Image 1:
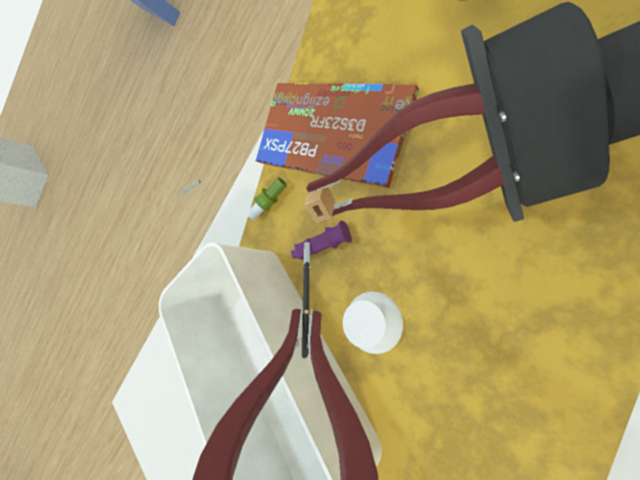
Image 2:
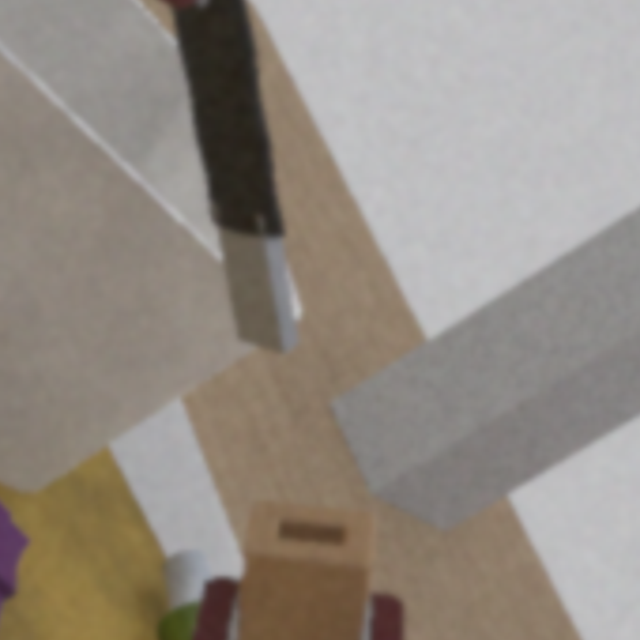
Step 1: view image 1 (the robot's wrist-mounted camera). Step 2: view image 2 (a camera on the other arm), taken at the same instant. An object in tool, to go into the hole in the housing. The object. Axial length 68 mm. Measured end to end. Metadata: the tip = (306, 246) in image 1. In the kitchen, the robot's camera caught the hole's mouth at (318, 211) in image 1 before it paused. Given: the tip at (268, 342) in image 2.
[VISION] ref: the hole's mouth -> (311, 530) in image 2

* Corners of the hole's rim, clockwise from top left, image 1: (312, 207), (317, 205), (324, 215), (318, 217)
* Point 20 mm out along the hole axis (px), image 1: (313, 230)
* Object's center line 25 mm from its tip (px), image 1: (306, 280)
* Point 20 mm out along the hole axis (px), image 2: (326, 400)
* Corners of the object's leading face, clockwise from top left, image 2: (238, 340), (252, 329), (299, 344), (284, 355)
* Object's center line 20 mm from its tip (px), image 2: (243, 200)
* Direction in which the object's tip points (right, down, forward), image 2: [0.11, 0.84, 0.53]
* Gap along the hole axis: 22.2 mm
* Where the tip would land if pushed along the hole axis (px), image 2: (256, 485)
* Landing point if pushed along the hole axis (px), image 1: (312, 225)

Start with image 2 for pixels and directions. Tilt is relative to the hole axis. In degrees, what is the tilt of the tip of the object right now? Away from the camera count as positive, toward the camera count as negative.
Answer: +3°

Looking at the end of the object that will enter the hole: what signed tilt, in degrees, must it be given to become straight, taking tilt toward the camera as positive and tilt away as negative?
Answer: 3°

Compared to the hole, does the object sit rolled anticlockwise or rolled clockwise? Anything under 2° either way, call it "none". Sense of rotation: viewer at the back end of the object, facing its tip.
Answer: Clockwise

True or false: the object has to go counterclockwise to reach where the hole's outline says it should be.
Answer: True.

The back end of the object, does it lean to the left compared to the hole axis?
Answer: Yes

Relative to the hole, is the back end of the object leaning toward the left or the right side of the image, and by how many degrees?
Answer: Toward the left side, 13 degrees

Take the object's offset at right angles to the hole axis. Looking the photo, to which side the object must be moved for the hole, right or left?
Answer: Right

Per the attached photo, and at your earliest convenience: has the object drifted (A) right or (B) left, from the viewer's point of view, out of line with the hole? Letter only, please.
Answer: B

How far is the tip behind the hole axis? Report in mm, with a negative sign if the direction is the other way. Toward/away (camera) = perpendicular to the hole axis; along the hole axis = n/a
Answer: 8.9

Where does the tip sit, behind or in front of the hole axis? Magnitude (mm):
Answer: 8.9 mm behind
